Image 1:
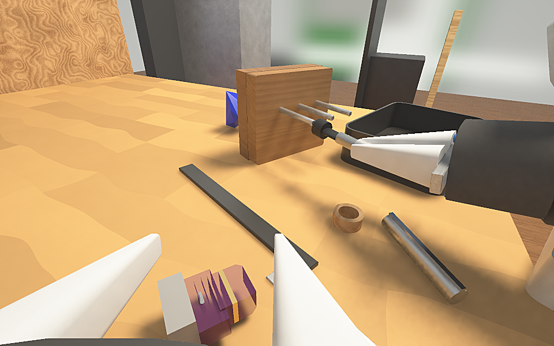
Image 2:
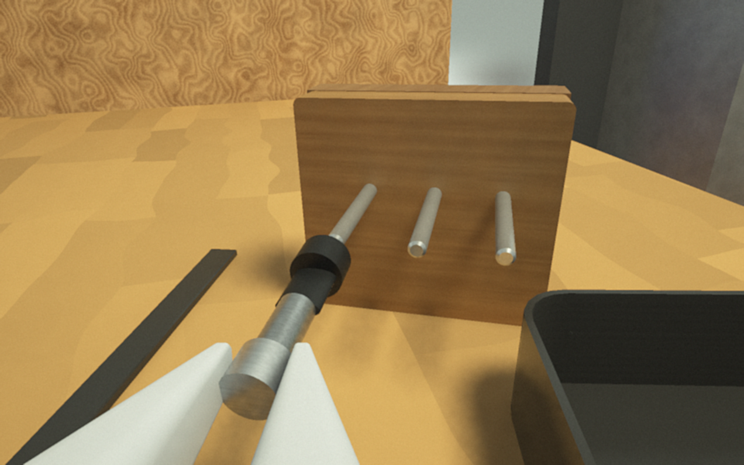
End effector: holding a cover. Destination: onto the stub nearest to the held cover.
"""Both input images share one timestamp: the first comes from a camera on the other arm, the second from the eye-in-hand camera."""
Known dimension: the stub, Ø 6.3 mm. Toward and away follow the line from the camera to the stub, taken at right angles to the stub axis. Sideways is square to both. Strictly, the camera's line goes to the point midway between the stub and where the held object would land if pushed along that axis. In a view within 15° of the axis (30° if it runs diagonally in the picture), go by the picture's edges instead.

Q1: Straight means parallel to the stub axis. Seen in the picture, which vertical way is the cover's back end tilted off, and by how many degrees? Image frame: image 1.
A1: Down, 3°
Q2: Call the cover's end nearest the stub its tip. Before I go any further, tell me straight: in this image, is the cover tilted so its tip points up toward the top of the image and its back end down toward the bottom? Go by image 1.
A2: Yes
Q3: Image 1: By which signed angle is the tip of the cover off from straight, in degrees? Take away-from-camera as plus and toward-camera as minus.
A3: -3°
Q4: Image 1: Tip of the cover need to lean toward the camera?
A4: No
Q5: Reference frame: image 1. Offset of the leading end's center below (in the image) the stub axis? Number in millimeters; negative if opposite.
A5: 2
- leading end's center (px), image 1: (317, 126)
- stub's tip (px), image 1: (313, 123)
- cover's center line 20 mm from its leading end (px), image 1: (332, 134)
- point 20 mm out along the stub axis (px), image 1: (327, 129)
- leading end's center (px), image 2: (326, 256)
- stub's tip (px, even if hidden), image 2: (333, 243)
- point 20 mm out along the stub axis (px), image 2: (314, 272)
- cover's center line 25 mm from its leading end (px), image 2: (301, 302)
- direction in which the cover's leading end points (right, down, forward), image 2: [0.21, -0.48, 0.85]
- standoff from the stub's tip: 7 mm
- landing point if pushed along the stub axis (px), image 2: (332, 247)
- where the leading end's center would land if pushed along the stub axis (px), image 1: (312, 124)
